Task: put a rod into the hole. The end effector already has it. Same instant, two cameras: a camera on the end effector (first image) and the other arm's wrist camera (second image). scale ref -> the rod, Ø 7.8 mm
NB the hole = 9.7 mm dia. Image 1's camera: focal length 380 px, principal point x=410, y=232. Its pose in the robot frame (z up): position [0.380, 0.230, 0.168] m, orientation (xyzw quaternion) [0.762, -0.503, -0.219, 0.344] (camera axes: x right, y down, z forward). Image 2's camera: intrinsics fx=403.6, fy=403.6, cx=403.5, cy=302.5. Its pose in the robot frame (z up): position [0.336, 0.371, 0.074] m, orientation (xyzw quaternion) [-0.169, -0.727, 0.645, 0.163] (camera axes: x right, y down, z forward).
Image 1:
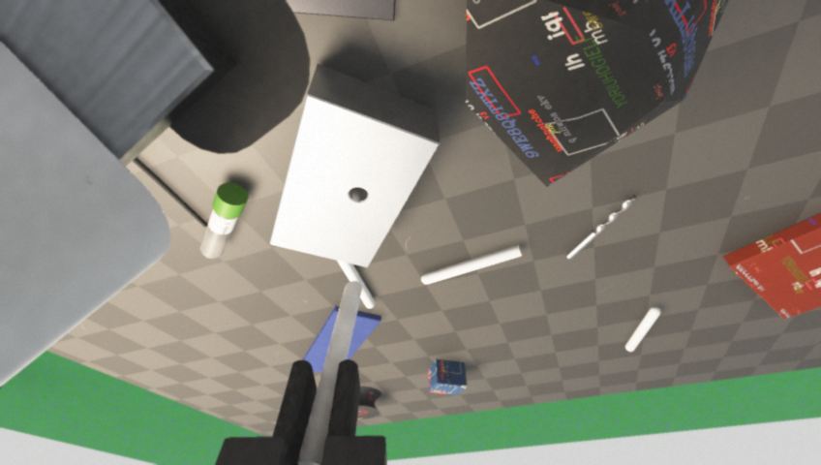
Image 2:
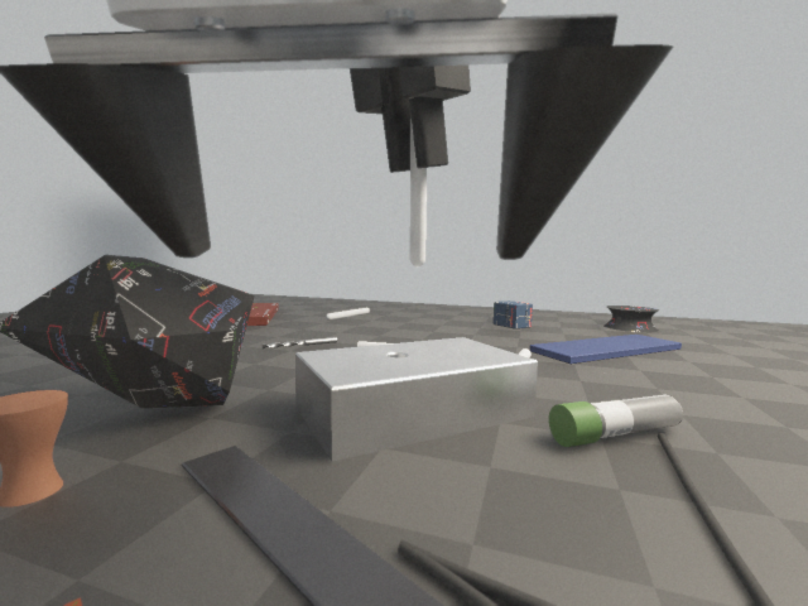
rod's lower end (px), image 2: x=417, y=266
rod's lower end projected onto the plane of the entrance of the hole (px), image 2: x=415, y=349
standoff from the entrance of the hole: 4.22 cm
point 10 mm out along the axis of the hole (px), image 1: x=356, y=209
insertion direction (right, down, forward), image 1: [-0.01, -0.74, 0.67]
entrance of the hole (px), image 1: x=358, y=195

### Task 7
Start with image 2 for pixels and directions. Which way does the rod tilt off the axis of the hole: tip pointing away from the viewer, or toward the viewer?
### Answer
away
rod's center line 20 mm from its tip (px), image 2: x=417, y=225

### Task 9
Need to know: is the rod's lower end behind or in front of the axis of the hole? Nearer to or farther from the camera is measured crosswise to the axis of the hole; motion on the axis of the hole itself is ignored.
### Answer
behind

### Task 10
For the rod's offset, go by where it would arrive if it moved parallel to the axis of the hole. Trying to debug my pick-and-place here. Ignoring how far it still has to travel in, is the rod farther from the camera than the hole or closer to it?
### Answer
Farther
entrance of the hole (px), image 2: x=397, y=354
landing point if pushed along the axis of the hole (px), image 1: x=362, y=216
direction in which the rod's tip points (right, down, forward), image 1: [0.08, -0.65, 0.76]
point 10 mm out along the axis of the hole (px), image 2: x=397, y=334
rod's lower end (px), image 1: x=355, y=282

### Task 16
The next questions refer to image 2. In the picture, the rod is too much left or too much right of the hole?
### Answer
Too much right

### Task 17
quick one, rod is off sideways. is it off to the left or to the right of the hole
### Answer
to the right

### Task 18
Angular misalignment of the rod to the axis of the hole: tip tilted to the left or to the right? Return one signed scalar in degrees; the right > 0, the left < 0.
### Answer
+0.8
